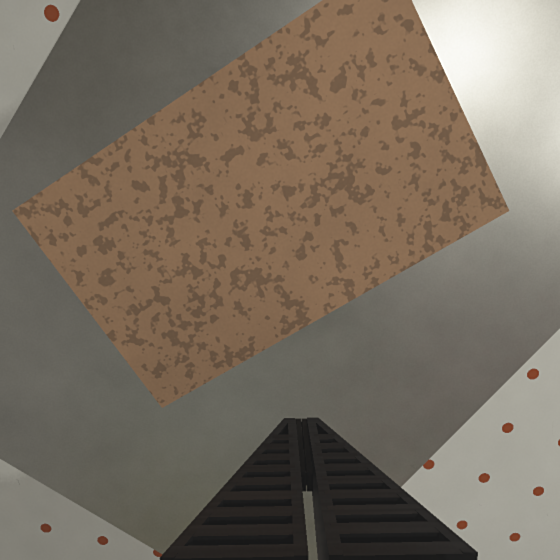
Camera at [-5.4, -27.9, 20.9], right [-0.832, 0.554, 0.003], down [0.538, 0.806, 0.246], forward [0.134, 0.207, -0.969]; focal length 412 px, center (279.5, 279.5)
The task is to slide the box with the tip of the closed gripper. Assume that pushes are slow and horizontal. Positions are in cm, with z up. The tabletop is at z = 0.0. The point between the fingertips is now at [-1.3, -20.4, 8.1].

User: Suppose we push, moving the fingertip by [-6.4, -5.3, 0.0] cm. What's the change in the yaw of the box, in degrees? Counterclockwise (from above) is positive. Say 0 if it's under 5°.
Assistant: 23
